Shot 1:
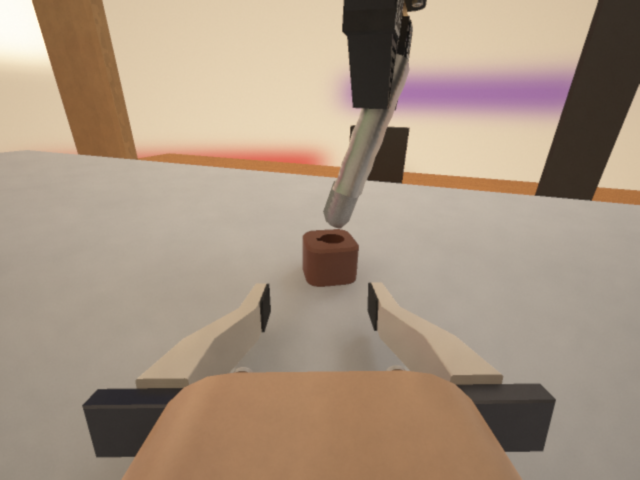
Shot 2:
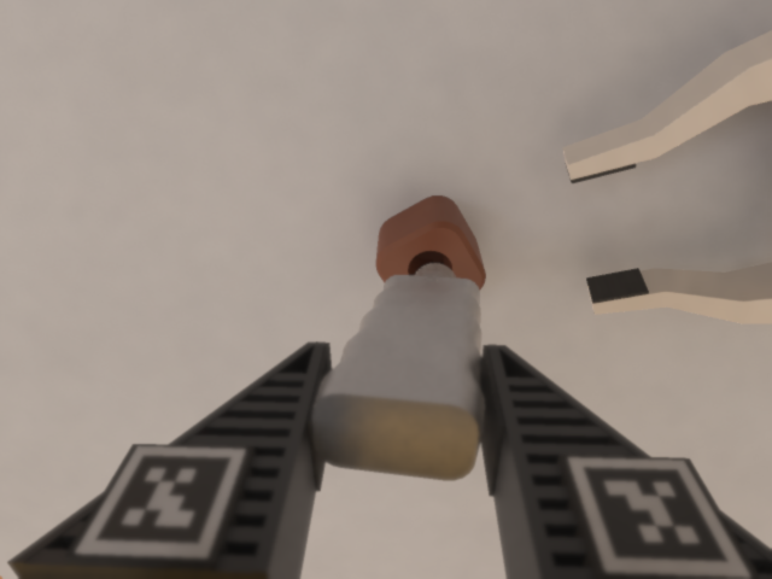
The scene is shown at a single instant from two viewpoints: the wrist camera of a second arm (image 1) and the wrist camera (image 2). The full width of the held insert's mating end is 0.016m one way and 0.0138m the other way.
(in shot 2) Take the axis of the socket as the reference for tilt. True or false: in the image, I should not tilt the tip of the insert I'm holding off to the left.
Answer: False
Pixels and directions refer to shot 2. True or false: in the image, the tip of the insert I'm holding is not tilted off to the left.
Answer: True
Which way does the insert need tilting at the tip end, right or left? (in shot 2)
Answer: Left
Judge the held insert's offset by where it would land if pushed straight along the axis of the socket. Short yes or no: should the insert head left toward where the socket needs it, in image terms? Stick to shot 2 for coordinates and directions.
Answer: Yes
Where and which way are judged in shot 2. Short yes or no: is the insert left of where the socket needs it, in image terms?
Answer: No
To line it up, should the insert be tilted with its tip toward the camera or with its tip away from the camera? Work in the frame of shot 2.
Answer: Tilt it 16.6° with its tip toward the camera.
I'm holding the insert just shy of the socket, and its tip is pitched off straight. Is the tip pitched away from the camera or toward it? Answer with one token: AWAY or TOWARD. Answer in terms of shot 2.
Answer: AWAY
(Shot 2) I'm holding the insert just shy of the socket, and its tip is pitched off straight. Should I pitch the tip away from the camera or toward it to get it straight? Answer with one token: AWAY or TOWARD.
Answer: TOWARD
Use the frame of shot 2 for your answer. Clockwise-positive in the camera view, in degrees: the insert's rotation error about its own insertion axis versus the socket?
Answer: 30.9°
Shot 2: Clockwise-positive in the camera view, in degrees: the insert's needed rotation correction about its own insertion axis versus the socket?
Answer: -30.9°
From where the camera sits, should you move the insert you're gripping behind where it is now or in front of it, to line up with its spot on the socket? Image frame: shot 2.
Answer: Behind
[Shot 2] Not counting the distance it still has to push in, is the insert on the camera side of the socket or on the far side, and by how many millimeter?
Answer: On the camera side, 1.5 mm.
